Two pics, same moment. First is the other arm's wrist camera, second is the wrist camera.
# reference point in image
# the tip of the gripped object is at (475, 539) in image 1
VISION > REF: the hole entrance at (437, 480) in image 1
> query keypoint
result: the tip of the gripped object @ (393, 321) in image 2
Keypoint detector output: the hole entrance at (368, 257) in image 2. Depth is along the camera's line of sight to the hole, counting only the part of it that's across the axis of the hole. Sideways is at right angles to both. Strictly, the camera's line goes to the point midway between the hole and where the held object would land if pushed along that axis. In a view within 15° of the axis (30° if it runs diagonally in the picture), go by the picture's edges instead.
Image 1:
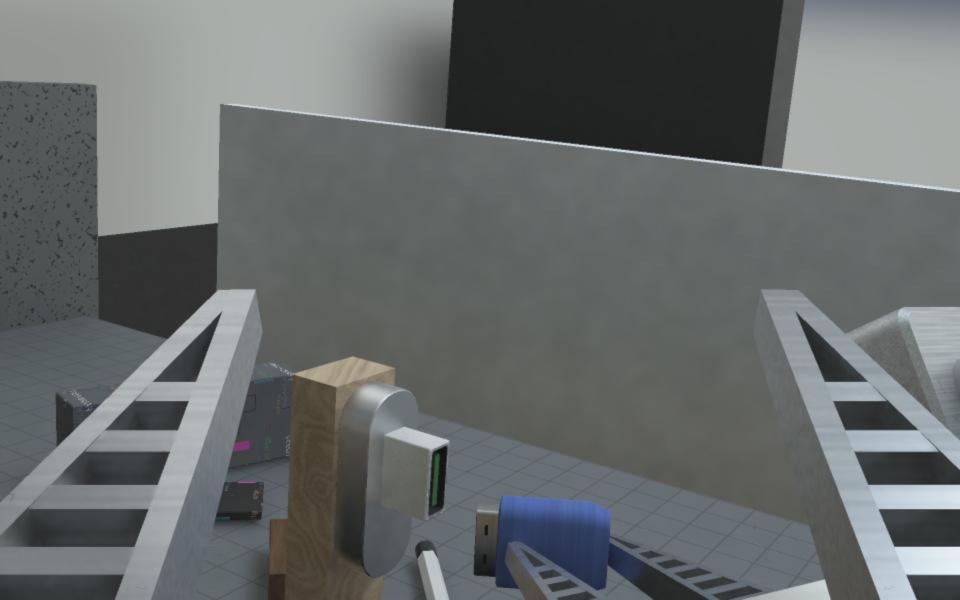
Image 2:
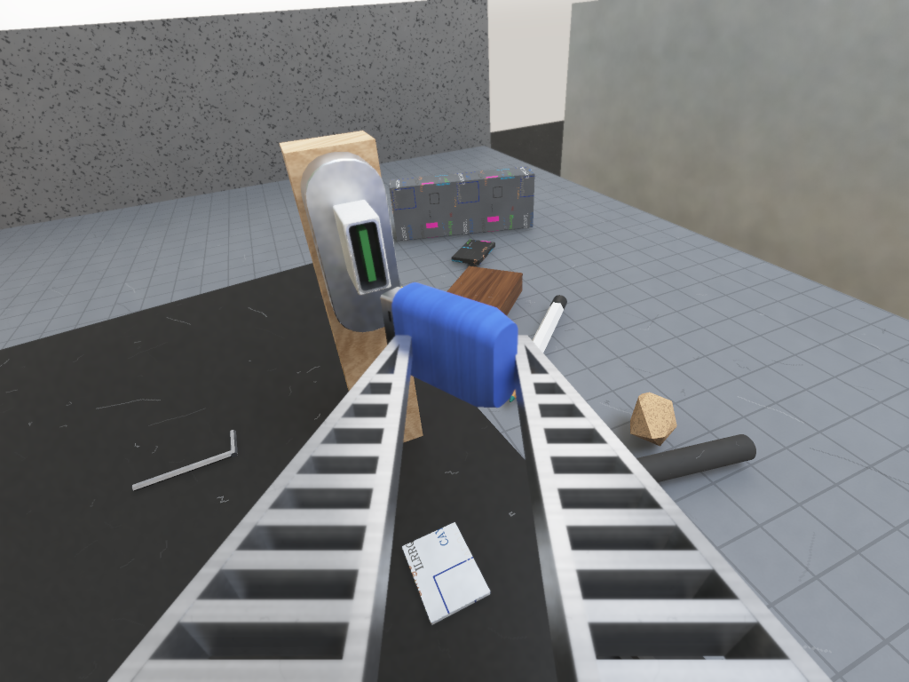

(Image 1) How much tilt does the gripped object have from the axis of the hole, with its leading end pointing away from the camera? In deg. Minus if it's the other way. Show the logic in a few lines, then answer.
If it were straight, the gripped object would be seen about 62° from end-on
It's seen about 86° from end-on
Its rear end leans 86 - 62 = 24° further from the camera, so its leading end points nearer to the camera
So: -24
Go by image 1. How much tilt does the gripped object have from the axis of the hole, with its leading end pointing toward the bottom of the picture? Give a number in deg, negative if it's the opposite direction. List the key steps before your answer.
Leading end at (475, 539)
30 mm back along its center line: (571, 546)
If it were straight, that would be at (559, 569)
The difference has a component of 25.0 px toward the top of the picture
At about 3.35 px/mm, that's 25.0 / 3.35 = 7.5 mm
Its rear end leans asin(7.5 / 30) = 14° that way, so its leading end points toward the bottom of the picture
So: +14
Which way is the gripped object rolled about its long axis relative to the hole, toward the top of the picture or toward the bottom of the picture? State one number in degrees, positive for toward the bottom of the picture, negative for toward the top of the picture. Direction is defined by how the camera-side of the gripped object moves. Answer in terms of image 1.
-4
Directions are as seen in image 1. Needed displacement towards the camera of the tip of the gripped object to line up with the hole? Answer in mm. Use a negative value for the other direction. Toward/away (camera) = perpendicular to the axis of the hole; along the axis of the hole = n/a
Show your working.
Image 1: leading end at (475, 539), hole at (437, 480)
Image 2: leading end at (393, 321), hole at (368, 257)
Let g be the gap along the axis, d the offset away from image 1's camera, and s the offset downward in image 1
s ≈ 13.2 mm
In image 1 it looks 17.0 mm out along the axis: 0.86 g + 0.52 d - 0.01 s = 17.0
In image 2 it looks -3.8 mm across the axis (right is positive): 0.68 d - 0.73 s = -3.8
Solving: g = 14.7 mm, d = 8.6 mm
So: +8.6
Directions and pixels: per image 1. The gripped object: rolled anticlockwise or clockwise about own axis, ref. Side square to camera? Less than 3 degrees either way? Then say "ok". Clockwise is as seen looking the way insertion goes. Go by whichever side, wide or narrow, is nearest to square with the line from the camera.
Anticlockwise
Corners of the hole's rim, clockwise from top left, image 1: (432, 451), (447, 444), (443, 508), (427, 517)
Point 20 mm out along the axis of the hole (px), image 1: (490, 498)
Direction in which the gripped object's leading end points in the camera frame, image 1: [-1.00, -0.06, 0.06]
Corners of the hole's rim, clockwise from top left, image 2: (347, 226), (375, 220), (387, 285), (361, 291)
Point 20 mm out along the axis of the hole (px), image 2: (385, 284)
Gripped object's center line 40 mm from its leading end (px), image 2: (502, 365)
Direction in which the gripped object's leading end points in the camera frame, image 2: [-0.77, -0.30, 0.56]
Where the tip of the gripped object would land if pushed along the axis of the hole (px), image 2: (381, 300)
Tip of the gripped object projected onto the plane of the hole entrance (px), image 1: (437, 525)
